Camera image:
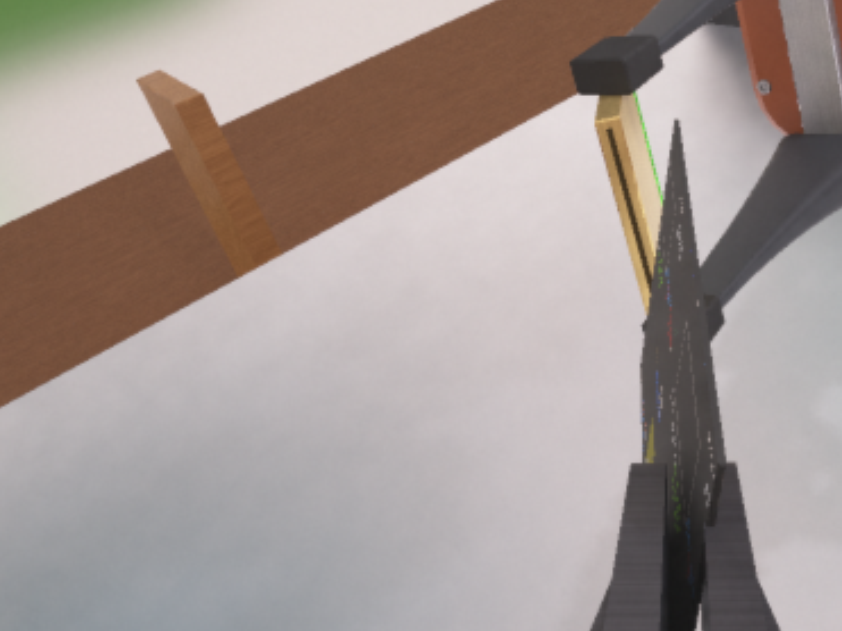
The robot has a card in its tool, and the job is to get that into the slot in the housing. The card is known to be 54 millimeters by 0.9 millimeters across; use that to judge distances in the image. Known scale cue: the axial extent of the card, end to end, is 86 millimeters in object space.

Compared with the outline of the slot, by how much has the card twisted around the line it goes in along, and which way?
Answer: Clockwise, 19.8°.
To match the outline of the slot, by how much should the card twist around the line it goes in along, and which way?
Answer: Anticlockwise, 19.8°.
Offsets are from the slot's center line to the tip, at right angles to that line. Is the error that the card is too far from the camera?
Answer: No
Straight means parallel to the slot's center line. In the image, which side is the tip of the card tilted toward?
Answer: Left
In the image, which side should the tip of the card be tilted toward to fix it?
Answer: Right
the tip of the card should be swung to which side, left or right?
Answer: right
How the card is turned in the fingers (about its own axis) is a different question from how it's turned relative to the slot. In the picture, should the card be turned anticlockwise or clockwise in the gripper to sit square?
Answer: anticlockwise
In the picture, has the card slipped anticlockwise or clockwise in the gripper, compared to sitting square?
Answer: clockwise
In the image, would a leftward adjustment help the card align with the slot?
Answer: Yes
